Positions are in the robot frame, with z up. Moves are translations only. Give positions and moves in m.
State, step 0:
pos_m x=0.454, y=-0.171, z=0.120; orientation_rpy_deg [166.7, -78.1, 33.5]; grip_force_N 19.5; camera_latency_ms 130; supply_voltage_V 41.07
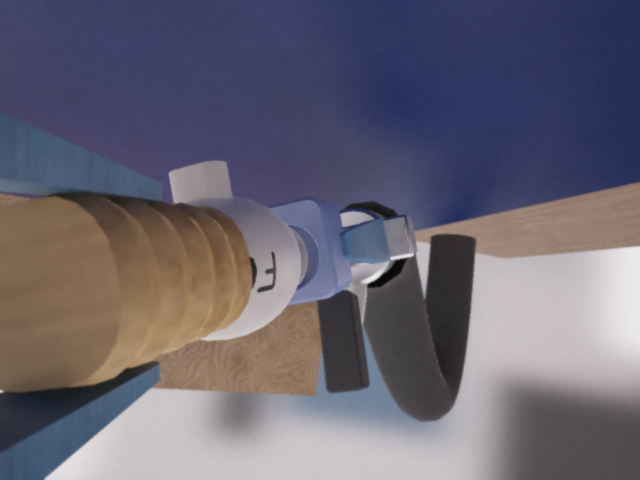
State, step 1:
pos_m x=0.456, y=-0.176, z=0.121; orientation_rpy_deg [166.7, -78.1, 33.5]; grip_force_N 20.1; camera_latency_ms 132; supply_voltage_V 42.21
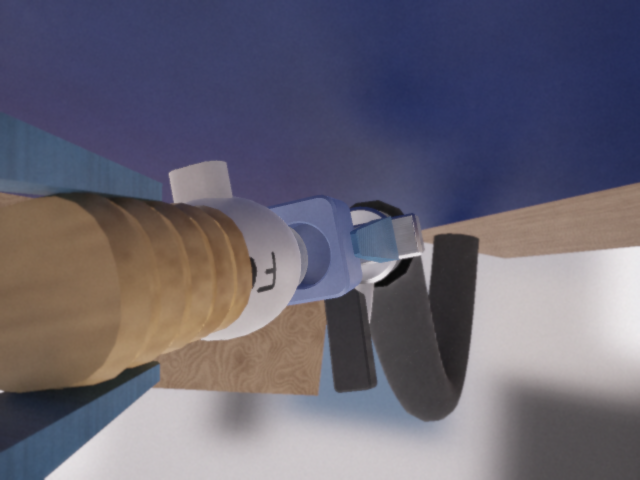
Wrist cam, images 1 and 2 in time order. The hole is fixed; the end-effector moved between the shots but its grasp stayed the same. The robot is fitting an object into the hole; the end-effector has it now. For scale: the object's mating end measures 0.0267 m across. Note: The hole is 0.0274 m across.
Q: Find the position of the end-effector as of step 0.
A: x=0.454, y=-0.171, z=0.120
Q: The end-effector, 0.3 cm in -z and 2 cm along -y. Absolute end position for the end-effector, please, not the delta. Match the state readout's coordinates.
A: x=0.456, y=-0.196, z=0.118
